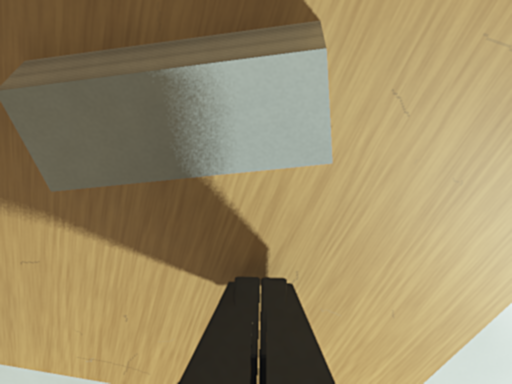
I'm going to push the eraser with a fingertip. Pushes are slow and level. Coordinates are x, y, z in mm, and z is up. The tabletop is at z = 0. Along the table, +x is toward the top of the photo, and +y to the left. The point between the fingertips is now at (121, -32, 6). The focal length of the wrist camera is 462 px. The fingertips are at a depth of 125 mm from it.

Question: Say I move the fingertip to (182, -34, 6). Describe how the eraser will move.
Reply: It slides, and turns counterclockwise by about 40° (seen from above).

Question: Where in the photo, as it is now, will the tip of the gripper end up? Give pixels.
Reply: (274, 90)
